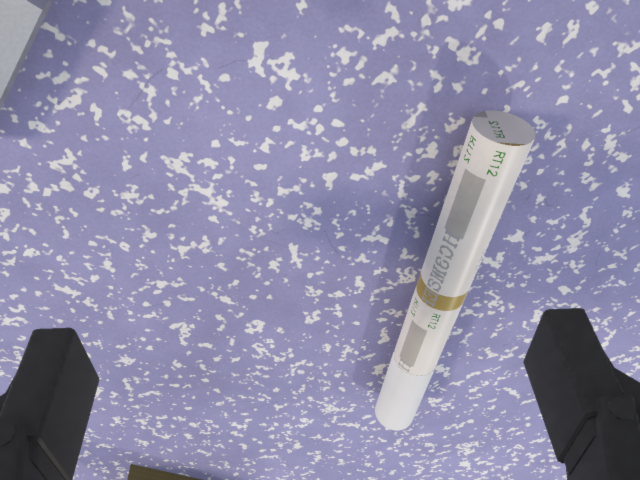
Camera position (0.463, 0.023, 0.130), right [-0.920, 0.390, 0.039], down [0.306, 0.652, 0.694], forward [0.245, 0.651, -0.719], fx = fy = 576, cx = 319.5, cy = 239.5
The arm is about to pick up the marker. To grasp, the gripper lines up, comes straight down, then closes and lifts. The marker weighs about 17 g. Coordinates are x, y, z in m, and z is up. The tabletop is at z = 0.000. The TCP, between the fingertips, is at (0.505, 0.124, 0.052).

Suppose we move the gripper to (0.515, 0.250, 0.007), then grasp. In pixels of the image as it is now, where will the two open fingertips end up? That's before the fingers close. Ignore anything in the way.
(287, 426) and (521, 416)

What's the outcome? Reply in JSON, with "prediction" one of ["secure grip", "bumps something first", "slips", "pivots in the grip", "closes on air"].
{"prediction": "slips"}

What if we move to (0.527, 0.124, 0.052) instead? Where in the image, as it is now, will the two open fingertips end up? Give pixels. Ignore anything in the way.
(9, 379) and (435, 362)

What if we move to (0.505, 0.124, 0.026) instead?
(114, 267) and (500, 253)
